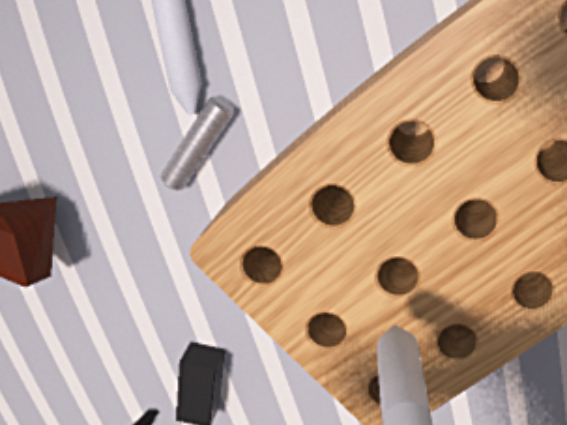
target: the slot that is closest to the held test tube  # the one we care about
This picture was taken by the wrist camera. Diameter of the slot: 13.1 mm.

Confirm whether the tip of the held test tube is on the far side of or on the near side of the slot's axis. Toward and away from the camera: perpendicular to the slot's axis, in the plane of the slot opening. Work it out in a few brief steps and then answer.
Tip at (395, 329), slot at (397, 277)
Gap along the axis ≈ 27.1 mm
Pushed straight in, it lands at (398, 288)
Its miss has a component of 10.9 px to the far side
Scale that way ≈ 2.85 px/mm
Offset = 10.9 / 2.85 = 3.8 mm
Answer: far side
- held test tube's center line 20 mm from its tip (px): (399, 366)
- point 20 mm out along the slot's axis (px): (395, 306)
